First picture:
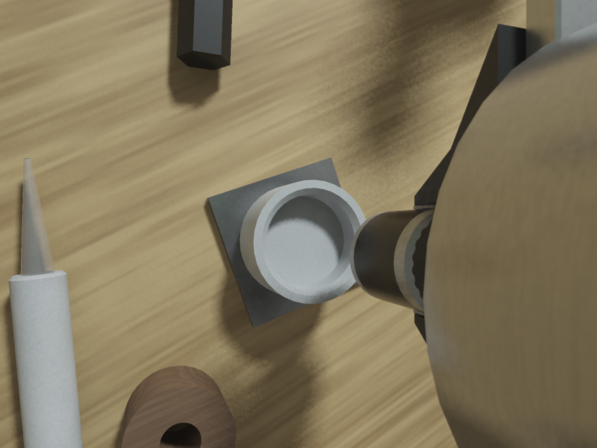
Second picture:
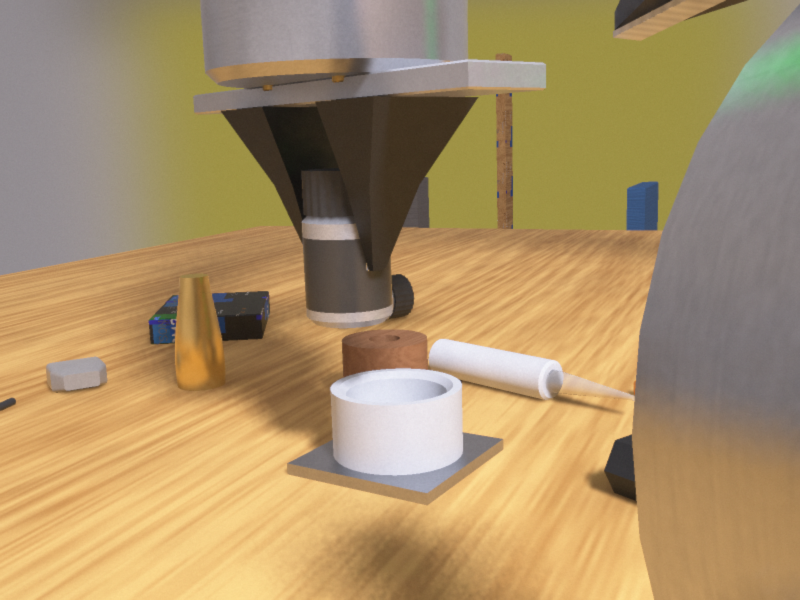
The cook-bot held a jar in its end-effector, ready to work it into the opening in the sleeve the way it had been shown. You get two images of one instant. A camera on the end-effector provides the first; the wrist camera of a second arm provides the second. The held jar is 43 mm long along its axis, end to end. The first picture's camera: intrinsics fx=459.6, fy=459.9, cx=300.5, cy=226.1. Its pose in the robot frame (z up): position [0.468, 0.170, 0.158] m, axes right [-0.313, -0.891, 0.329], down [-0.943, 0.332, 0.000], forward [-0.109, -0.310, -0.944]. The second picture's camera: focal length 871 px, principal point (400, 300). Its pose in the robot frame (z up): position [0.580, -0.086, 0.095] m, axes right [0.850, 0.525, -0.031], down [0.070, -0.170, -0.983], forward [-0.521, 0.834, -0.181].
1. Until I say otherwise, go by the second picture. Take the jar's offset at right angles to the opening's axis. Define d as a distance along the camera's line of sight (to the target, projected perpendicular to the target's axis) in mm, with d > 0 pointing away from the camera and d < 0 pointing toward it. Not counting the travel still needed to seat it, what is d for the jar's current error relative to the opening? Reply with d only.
-5.4
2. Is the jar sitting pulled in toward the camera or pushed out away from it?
Pulled in toward the camera, 5.4 mm.
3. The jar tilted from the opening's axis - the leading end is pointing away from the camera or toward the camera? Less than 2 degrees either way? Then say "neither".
neither
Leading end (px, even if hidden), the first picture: (386, 255)
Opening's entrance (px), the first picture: (314, 241)
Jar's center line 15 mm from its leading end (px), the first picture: (416, 258)
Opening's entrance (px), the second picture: (396, 385)
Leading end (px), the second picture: (350, 320)
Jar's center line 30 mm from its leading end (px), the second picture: (345, 214)
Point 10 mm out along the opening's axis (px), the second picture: (395, 352)
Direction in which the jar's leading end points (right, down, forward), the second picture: [0.03, 0.98, 0.18]
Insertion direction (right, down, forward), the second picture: [0.03, 0.98, 0.18]
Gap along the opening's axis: 21.3 mm
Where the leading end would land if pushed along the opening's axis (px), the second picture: (353, 392)
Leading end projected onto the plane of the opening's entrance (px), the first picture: (352, 251)
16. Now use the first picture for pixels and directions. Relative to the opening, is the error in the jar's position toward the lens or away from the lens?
Away from the lens
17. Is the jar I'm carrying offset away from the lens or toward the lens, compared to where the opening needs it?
It's offset away from the lens.
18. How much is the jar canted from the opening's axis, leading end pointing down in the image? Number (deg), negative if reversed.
0
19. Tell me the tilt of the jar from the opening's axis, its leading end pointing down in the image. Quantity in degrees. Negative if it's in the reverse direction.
0
